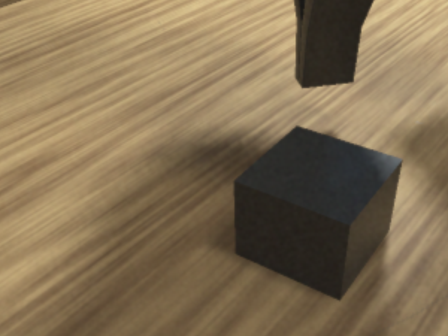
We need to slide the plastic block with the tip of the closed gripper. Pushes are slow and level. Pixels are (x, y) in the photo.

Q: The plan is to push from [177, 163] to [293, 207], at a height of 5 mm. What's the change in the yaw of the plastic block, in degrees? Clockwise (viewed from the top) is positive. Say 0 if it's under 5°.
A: 27
